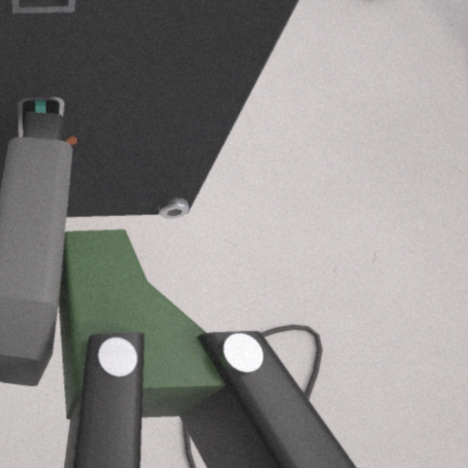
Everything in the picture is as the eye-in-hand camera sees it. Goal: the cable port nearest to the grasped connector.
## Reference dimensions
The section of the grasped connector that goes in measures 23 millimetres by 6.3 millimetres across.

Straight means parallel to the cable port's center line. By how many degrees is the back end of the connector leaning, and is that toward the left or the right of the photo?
9°, toward the left.
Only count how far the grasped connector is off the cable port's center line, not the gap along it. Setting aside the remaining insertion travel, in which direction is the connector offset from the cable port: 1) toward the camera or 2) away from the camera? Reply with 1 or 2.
1
